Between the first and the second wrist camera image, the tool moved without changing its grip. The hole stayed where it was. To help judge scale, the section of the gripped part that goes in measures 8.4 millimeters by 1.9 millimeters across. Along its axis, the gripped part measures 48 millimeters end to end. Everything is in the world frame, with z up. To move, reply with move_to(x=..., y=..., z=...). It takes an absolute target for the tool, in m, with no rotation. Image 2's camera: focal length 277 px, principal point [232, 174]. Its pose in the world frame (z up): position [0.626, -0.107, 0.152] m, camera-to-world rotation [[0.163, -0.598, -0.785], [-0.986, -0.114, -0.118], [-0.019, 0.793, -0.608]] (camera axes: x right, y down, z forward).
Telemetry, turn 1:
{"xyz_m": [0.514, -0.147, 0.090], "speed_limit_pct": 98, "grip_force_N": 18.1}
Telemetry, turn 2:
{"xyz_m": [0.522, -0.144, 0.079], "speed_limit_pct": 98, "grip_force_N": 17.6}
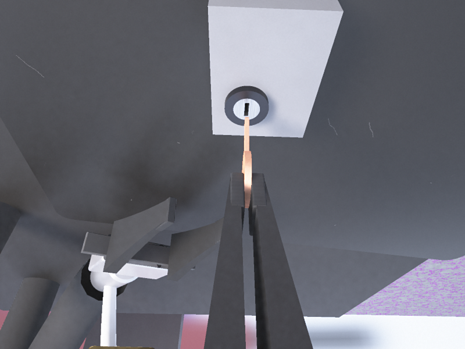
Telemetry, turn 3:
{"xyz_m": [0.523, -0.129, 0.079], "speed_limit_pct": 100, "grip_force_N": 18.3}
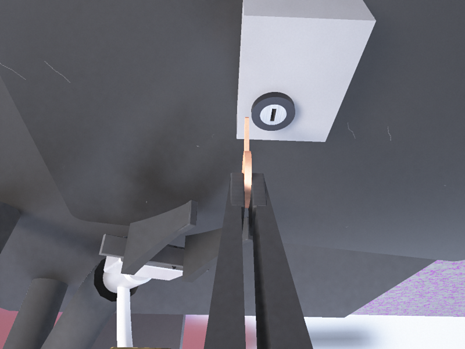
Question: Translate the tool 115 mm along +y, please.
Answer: move_to(x=0.523, y=-0.014, z=0.079)
